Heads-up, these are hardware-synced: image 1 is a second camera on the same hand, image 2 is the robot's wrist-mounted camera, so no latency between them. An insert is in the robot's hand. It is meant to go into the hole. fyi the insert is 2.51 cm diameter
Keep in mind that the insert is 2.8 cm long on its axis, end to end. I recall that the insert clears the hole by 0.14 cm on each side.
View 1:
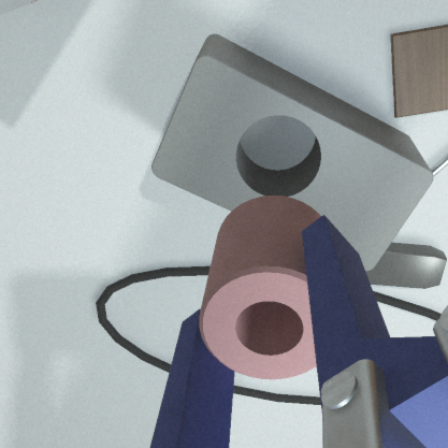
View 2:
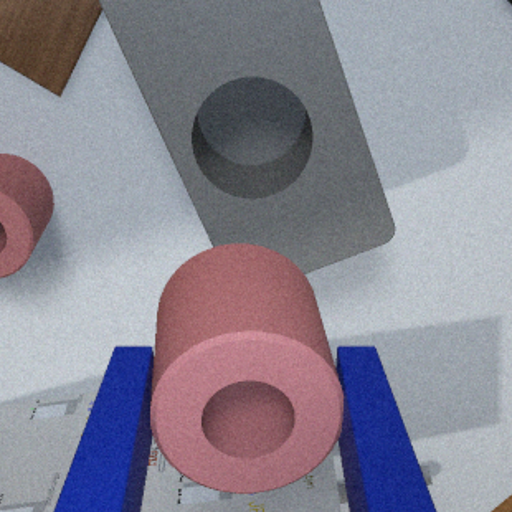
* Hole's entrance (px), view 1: (278, 158)
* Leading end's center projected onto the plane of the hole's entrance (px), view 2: (240, 167)
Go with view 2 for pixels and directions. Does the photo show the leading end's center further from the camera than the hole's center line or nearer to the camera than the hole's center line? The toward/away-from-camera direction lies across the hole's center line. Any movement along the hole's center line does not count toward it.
Further
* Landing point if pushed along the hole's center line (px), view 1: (272, 137)
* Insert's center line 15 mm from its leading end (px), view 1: (272, 287)
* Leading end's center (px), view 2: (237, 318)
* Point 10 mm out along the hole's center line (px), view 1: (279, 169)
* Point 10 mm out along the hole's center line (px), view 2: (252, 152)
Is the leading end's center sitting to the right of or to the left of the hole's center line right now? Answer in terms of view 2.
Left
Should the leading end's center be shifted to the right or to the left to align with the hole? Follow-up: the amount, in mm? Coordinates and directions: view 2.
3 mm right
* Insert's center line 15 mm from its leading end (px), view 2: (242, 367)
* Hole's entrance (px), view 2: (252, 140)
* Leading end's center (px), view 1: (274, 249)
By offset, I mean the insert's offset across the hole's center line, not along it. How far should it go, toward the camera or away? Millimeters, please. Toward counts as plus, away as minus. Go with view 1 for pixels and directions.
-7 mm
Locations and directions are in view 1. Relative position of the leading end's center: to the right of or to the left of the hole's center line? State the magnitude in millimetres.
2 mm left
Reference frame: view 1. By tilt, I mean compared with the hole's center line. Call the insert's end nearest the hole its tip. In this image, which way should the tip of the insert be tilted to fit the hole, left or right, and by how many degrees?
Left, 2 degrees
